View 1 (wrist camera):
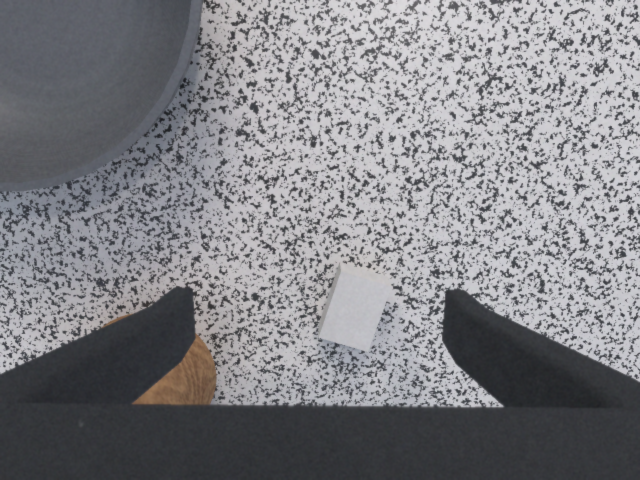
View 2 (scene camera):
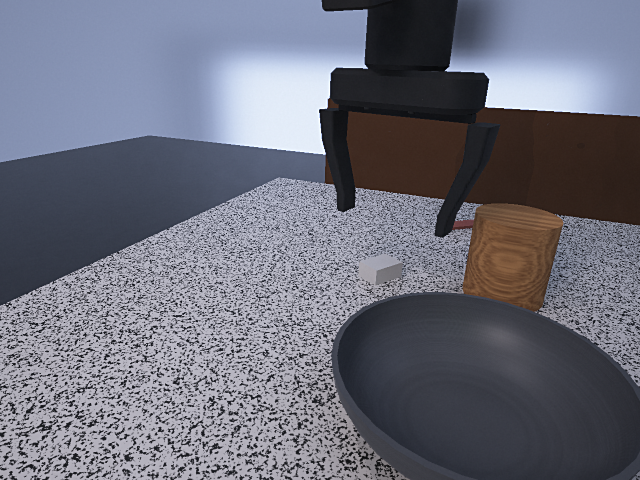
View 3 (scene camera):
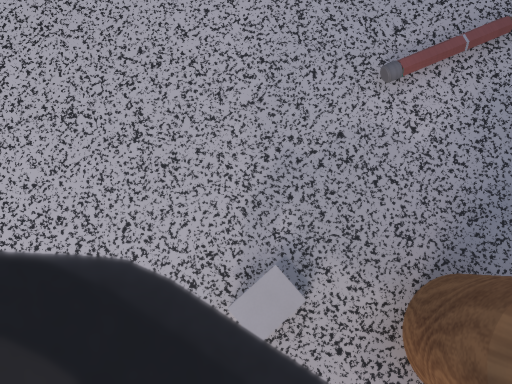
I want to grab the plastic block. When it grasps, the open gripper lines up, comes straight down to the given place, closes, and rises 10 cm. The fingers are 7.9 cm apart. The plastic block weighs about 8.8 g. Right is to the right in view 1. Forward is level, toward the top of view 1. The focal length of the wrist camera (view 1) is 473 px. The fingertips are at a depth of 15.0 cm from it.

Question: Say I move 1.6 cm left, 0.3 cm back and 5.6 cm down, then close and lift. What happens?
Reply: A finger hits the plastic block on the way in.

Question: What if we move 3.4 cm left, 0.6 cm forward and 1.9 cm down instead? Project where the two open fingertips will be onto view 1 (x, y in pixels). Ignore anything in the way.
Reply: (110, 278) and (335, 280)

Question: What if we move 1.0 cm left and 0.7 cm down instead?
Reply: (170, 307) and (408, 309)

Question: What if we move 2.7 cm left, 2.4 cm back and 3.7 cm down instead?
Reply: (155, 334) and (350, 336)
